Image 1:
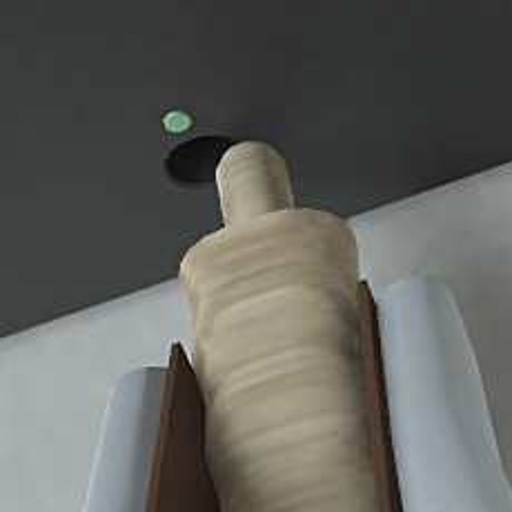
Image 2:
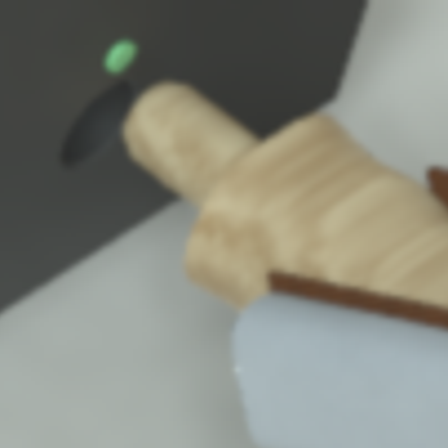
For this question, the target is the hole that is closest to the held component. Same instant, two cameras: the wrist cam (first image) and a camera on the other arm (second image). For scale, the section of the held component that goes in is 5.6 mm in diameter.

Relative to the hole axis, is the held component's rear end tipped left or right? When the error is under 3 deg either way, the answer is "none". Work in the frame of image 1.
none
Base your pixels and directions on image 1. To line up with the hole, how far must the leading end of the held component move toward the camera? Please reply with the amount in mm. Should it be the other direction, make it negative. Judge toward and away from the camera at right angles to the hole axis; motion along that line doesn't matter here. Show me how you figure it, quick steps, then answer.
Image 1: leading end at (248, 160), hole at (205, 162)
Image 2: leading end at (149, 113), hole at (100, 125)
Let g be the gap along the axis, d the offset away from image 1's camera, and s the offset to the right in image 1
s ≈ 3.4 mm
In image 1 it looks 0.5 mm out along the axis: 0.8 g + 0.6 d - 0.01 s = 0.5
In image 2 it looks -2.6 mm across the axis (down is positive): 0.78 d - 0.62 s = -2.6
Solving: g = 1.1 mm, d = -0.6 mm
Answer: -0.6
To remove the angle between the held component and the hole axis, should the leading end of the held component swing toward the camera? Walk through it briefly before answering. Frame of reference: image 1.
If it were straight, the held component would be seen about 53° from end-on
It's seen about 49° from end-on
Its rear end leans 53 - 49 = 4° toward the camera, so its leading end points away from the camera
Answer: Yes
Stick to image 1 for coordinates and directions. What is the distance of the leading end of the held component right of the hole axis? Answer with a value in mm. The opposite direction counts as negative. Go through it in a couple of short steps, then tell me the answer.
Leading end at (248, 160), hole at (205, 162)
Gap along the axis ≈ 1.1 mm
Pushed straight in, it lands at (246, 149)
Its miss has a component of 42.4 px right
Scale that way ≈ 12.44 px/mm
Offset = 42.4 / 12.44 = 3.4 mm
Answer: 3.4
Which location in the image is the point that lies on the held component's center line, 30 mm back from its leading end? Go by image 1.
(314, 495)
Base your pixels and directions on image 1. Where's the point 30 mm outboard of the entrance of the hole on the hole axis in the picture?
(274, 507)
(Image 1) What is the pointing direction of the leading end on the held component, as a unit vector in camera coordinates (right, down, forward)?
[-0.17, -0.78, 0.60]
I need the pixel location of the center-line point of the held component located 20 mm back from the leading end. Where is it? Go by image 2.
(372, 285)
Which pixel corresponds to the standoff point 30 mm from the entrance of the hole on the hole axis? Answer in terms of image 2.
(430, 416)
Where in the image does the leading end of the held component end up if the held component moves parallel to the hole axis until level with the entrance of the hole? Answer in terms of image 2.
(138, 103)
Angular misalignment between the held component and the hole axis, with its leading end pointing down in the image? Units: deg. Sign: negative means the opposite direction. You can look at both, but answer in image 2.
3
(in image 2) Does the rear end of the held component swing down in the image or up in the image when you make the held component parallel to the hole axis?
Down
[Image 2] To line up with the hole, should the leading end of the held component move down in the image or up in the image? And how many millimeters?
Down, 2.6 mm
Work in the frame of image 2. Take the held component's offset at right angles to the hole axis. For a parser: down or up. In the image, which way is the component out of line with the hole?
up
